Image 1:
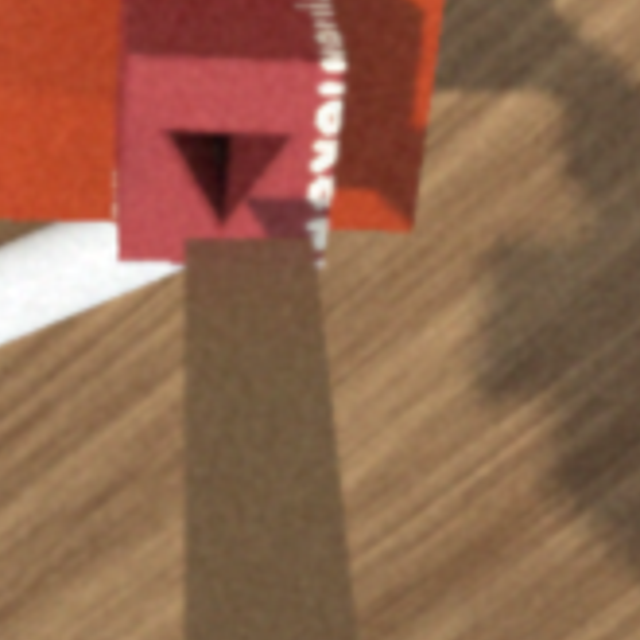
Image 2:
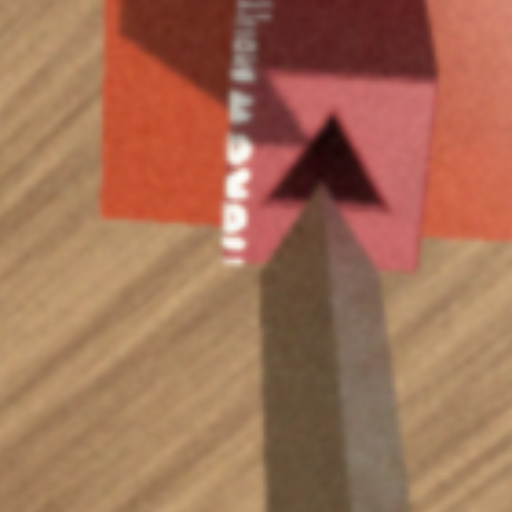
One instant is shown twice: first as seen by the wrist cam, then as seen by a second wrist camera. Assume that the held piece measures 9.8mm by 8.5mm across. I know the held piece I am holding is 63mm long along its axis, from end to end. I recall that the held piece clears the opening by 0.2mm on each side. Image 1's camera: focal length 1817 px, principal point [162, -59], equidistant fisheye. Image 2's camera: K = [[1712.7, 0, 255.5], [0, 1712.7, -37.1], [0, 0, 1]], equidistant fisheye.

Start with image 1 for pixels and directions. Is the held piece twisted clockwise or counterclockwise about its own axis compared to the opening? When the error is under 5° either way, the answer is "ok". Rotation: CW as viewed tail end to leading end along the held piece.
ok
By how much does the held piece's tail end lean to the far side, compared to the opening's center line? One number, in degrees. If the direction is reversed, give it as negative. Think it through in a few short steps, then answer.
Leading end at [248, 270]
30 mm back along its center line: [261, 524]
If it were straight, that would be at [280, 527]
The difference has a component of 4.2 px to the near side
At about 11.84 px/mm, that's 4.2 / 11.84 = 0.4 mm
Its tail end leans asin(0.4 / 30) = 1° that way, so its leading end points to the far side
So: -1
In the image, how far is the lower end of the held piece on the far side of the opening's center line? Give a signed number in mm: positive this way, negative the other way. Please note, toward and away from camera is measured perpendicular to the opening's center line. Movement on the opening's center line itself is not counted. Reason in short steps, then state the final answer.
Image 1: leading end at [248, 270], opening at [228, 168]
Image 2: leading end at [319, 242], opening at [328, 175]
Let g be the gap along the axis, d the offset away from image 1's camera, and s the offset to the right in image 1
s ≈ 0.7 mm
In image 1 it looks 8.0 mm out along the axis: 0.5 g + 0.87 d = 8.0
In image 2 it looks 5.4 mm out along the axis: 0.49 g - 0.87 d + 0.07 s = 5.4
Solving: g = 13.5 mm, d = 1.4 mm
So: 1.4
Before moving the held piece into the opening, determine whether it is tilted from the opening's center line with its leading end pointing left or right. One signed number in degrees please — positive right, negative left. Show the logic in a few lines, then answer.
Leading end at [248, 270]
30 mm back along its center line: [261, 524]
If it were straight, that would be at [280, 527]
The difference has a component of 17.8 px left
At about 15.91 px/mm, that's 17.8 / 15.91 = 1.1 mm
Its tail end leans asin(1.1 / 30) = 2° that way, so its leading end points right
So: 2
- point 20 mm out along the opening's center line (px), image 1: [243, 303]
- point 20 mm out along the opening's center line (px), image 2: [331, 301]
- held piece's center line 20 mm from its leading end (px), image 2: [332, 391]
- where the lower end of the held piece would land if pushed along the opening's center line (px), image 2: [318, 162]
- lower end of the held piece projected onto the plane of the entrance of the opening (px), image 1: [237, 182]
